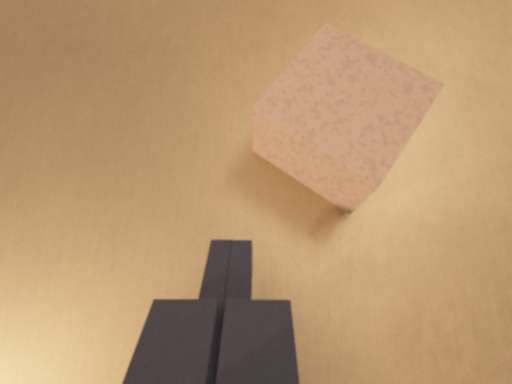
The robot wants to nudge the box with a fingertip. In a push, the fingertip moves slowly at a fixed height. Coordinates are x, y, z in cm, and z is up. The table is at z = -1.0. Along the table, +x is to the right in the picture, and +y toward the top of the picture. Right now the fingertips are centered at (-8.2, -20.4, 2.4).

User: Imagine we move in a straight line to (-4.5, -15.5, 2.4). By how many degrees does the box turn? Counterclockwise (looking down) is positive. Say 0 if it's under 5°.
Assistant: 0
